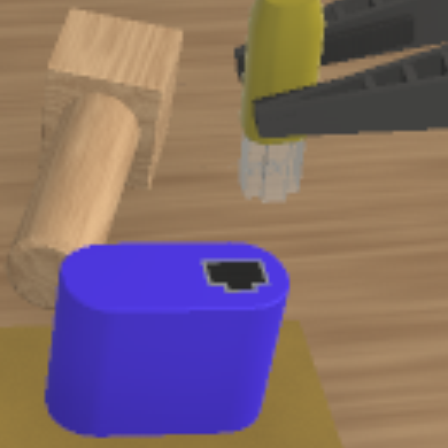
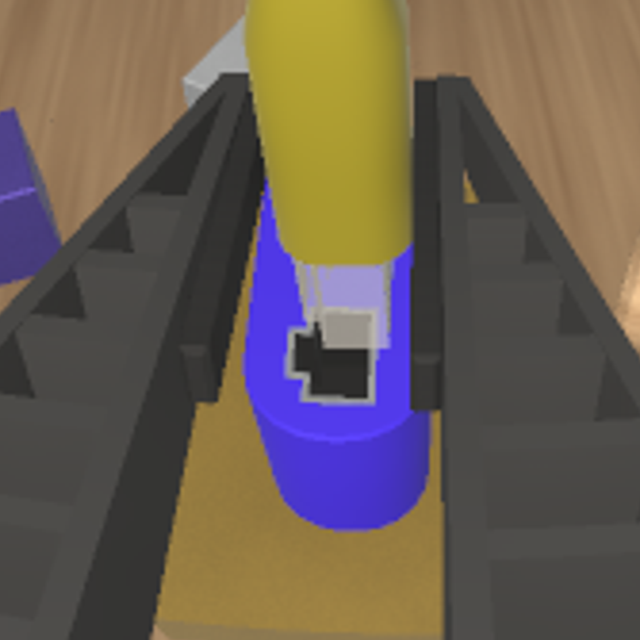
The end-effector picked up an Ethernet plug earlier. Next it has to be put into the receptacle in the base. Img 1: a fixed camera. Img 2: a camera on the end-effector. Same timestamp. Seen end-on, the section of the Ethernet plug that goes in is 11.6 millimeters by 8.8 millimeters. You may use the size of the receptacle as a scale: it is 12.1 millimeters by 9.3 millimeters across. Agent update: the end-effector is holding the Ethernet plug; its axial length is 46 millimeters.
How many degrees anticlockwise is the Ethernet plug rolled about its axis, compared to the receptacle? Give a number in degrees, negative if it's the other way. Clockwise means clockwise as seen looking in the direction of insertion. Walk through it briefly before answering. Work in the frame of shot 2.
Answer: Across its lower end, its midline runs from (317, 305) to (401, 305)
Matched to the receptacle, that would run from (317, 305) to (401, 305)
So it's rolled about 0°
Answer: 0
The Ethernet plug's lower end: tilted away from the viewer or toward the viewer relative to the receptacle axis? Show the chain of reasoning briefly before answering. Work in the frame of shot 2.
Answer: If it were straight, the Ethernet plug would be seen about 31° from end-on
It's seen about 36° from end-on
Its back end leans 36 - 31 = 5° away from the viewer, so its lower end points toward the viewer
Answer: Toward
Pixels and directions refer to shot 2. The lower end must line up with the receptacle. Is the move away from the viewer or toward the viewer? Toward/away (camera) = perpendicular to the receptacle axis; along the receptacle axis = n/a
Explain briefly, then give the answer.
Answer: Shot 2: lower end at (359, 305), receptacle at (340, 354)
Shot 1: lower end at (268, 186), receptacle at (235, 272)
Let g be the gap along the axis, d the offset away from shot 2's camera, and s the offset to the right in shot 2
s ≈ 2.7 mm
In shot 2 it looks 5.0 mm out along the axis: 0.47 g + 0.88 d - 0.02 s = 5.0
In shot 1 it looks 18.7 mm out along the axis: 0.8 g - 0.26 d + 0.53 s = 18.7
Solving: g = 20.0 mm, d = -4.9 mm
Answer: Away
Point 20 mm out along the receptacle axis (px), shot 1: (251, 195)
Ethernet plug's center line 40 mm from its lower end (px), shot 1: (287, 17)
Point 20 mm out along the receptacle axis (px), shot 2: (330, 269)
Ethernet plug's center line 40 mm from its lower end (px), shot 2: (325, 6)
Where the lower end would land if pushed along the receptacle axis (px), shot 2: (366, 386)
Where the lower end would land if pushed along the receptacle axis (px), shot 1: (252, 262)
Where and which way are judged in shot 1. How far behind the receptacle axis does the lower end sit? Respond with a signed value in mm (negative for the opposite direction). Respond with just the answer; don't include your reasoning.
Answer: 4.5
